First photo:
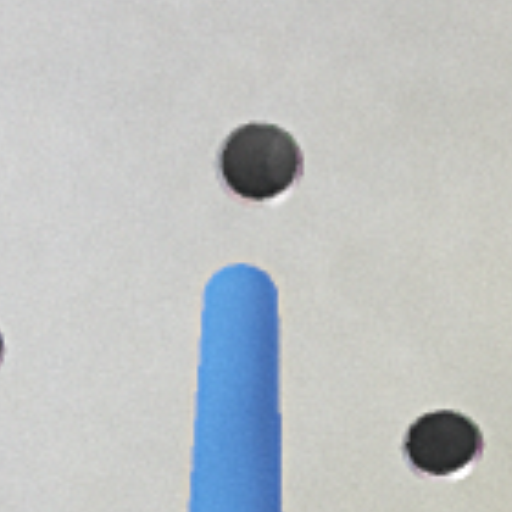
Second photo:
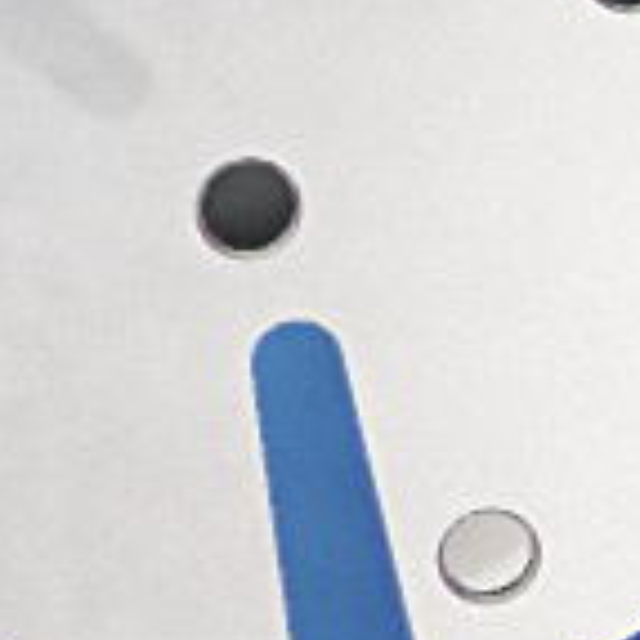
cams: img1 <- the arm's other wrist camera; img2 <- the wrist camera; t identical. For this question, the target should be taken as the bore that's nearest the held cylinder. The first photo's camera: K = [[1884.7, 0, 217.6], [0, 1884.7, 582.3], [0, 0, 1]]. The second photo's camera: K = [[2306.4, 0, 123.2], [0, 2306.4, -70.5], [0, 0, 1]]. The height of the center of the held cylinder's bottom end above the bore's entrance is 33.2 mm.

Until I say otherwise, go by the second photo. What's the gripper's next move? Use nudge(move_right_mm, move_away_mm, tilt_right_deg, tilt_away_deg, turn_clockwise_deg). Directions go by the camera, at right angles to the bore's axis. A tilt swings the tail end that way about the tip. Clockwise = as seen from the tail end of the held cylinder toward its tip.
nudge(-1.1, -0.2, 1, 0, 0)
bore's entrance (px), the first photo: (259, 165)
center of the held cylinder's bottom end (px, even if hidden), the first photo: (240, 296)
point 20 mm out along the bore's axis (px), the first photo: (256, 239)
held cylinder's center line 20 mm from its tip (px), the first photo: (238, 400)
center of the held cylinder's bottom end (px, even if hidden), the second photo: (296, 361)
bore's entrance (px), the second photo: (248, 209)
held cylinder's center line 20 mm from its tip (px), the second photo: (321, 488)
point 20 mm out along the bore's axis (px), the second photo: (266, 294)
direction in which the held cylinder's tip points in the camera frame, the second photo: [0.00, -0.19, 0.98]
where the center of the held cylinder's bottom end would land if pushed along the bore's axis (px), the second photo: (261, 208)
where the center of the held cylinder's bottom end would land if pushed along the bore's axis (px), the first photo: (248, 166)
